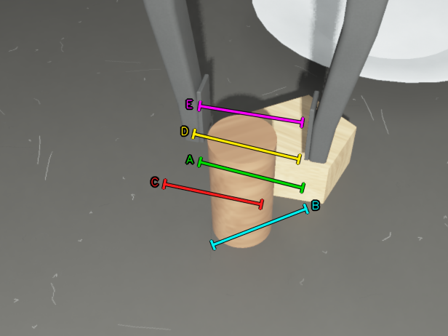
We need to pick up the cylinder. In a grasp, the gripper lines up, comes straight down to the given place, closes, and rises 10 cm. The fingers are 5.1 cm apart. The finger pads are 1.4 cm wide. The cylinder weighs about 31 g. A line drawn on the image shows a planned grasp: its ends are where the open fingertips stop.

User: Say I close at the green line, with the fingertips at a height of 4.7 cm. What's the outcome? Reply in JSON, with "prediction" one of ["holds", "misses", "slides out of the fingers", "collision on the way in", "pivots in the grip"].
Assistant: {"prediction": "holds"}
